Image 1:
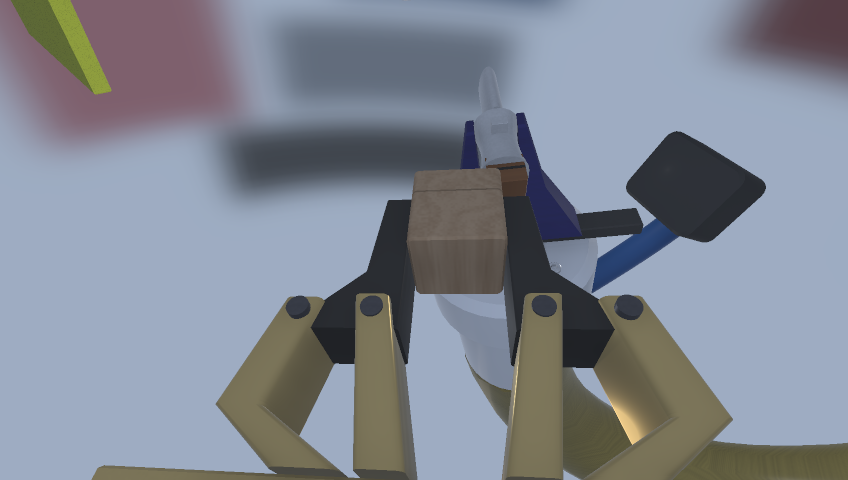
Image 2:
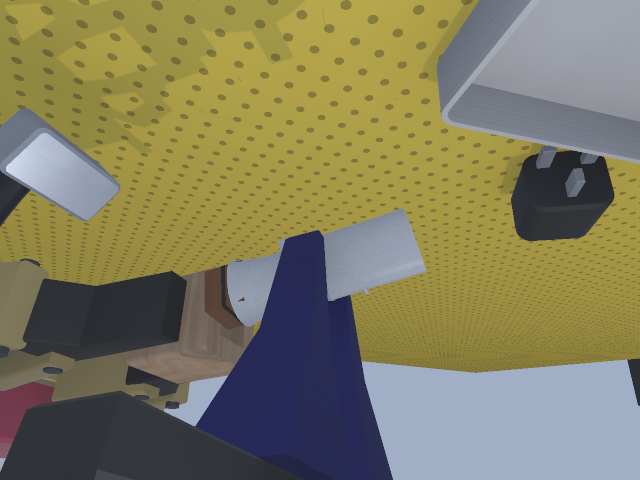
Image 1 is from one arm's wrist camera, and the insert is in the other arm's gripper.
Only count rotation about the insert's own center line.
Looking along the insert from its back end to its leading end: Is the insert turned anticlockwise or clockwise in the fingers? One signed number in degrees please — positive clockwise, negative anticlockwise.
-5

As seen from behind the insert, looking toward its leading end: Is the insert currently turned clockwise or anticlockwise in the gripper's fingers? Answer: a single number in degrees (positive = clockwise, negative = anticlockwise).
-5

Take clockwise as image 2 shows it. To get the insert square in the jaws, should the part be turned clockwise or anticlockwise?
Clockwise

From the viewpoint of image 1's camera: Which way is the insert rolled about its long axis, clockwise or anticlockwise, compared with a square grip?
Clockwise
